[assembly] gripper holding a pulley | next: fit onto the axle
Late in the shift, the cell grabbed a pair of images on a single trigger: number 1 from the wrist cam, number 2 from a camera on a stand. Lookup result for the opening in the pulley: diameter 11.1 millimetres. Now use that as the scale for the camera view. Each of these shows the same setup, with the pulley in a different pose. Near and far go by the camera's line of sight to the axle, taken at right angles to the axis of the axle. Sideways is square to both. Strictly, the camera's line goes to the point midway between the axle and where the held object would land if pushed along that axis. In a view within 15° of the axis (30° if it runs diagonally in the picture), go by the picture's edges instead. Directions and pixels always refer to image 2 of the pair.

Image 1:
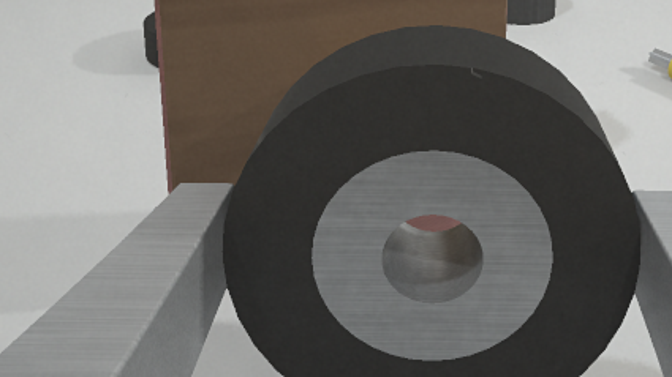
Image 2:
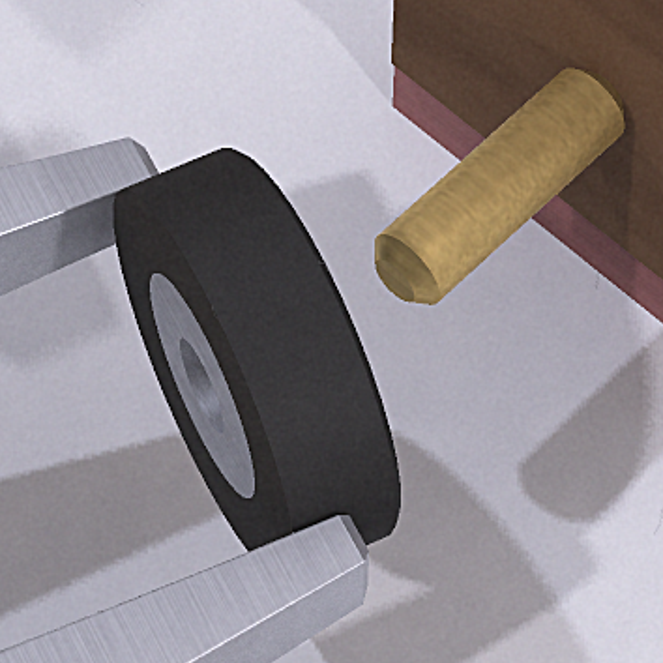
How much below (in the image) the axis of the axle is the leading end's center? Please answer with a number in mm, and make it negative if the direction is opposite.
-1.5
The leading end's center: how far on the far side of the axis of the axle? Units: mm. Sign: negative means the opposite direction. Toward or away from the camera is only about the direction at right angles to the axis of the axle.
-3.4

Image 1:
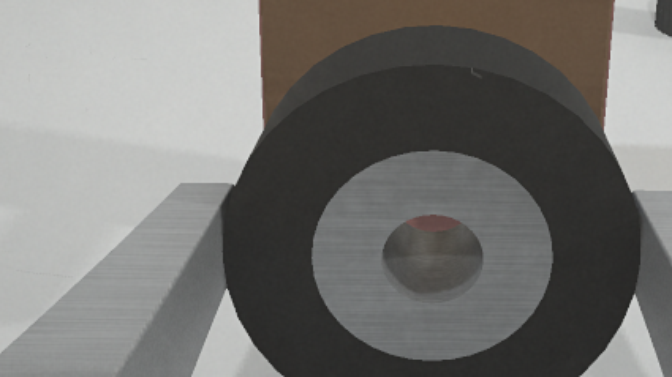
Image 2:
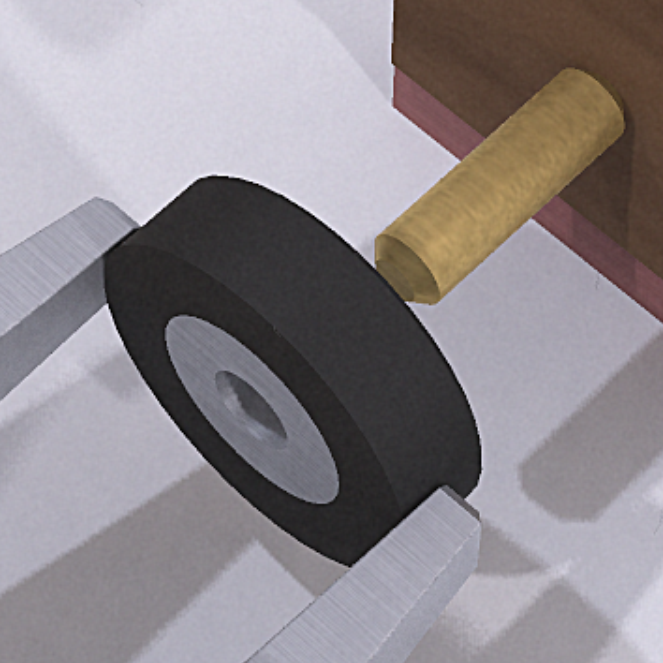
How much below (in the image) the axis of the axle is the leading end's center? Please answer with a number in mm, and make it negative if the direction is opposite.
0.0
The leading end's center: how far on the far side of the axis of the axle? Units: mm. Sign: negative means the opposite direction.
0.0

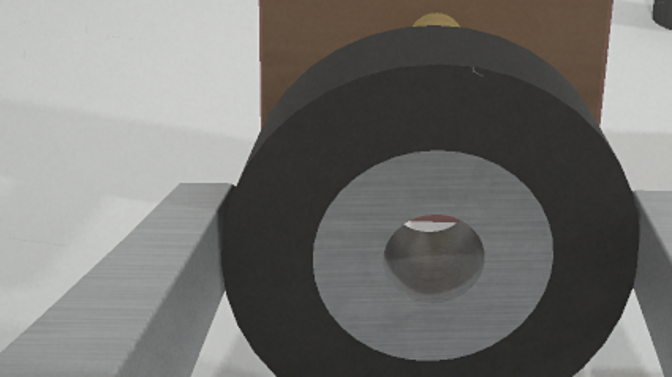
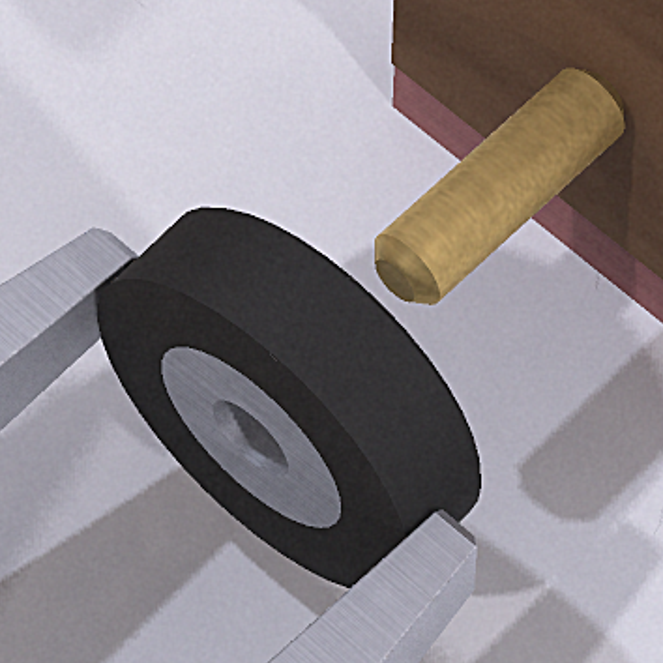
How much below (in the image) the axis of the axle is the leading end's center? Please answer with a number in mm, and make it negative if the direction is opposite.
1.6
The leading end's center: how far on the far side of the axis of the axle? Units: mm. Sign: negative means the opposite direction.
4.5

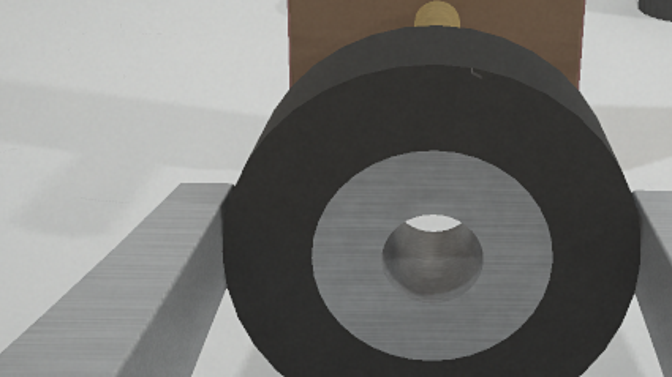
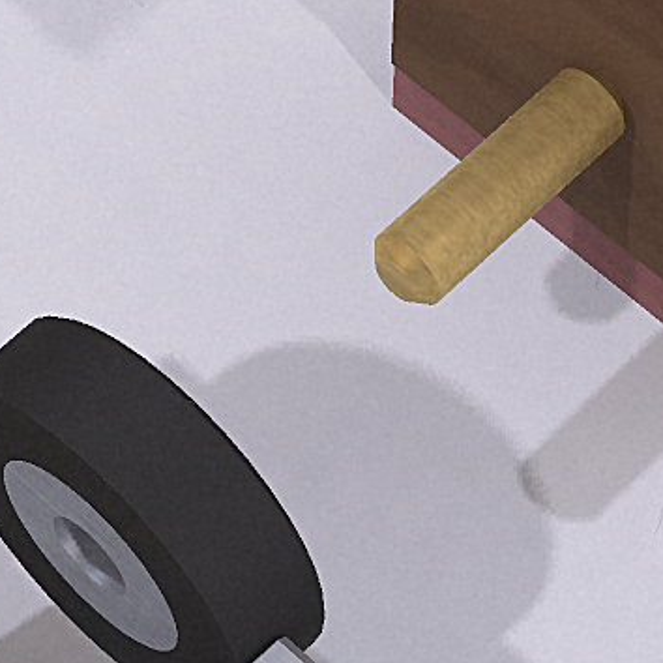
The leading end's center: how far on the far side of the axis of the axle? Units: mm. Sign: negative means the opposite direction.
-0.3
